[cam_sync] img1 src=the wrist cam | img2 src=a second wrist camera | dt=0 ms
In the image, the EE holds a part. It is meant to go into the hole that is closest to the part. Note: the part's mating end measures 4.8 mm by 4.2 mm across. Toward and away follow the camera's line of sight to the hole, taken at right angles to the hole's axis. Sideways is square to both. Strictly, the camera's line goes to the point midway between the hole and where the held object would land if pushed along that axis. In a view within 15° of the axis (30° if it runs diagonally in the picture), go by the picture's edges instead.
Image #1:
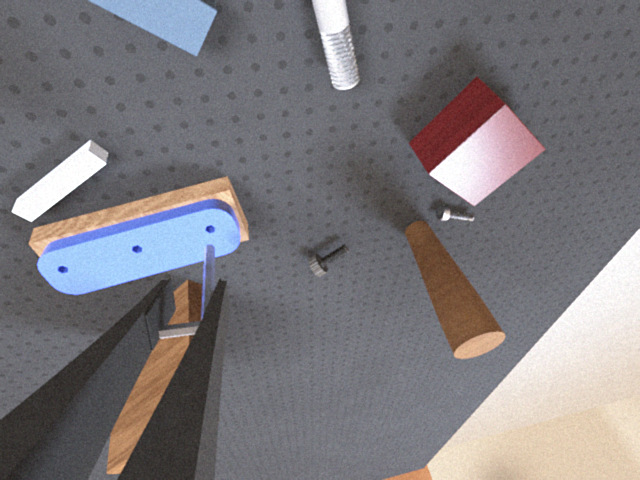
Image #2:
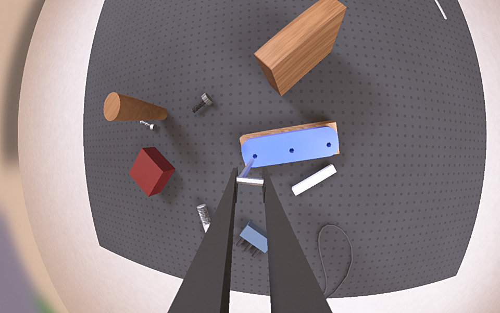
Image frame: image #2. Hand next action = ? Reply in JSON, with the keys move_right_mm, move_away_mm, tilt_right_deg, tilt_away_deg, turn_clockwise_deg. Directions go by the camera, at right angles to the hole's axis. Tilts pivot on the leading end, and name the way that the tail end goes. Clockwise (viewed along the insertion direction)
{"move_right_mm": 0.1, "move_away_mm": 0.1, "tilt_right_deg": 0, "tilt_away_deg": 0, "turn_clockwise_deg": -13}
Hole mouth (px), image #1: (210, 229)
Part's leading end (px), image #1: (209, 247)
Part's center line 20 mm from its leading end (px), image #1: (209, 276)
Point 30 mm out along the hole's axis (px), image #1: (209, 269)
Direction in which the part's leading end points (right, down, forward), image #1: [-0.20, -0.60, 0.78]
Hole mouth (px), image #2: (254, 156)
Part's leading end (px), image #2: (252, 160)
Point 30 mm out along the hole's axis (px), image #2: (249, 165)
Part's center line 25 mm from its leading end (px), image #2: (246, 169)
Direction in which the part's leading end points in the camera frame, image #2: [0.19, -0.27, 0.94]
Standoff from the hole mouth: 14.6 mm
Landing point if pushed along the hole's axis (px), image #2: (254, 156)
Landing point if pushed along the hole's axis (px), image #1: (210, 229)
